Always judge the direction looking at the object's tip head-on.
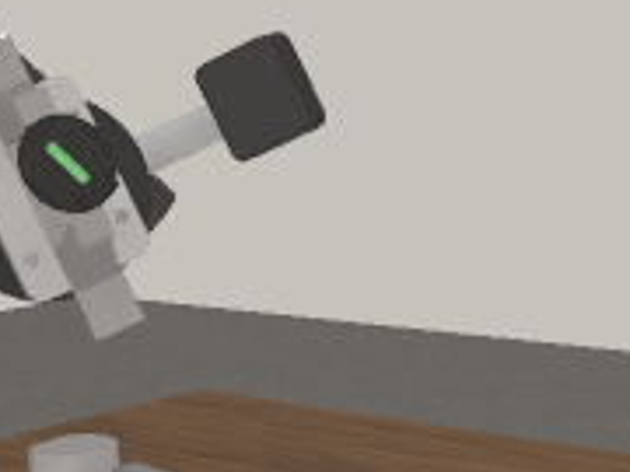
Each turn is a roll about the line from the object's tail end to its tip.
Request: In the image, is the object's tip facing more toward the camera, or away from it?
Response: Toward
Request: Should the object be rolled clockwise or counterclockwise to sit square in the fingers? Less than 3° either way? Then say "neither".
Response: Clockwise
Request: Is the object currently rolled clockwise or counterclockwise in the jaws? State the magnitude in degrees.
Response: 20.3° counterclockwise
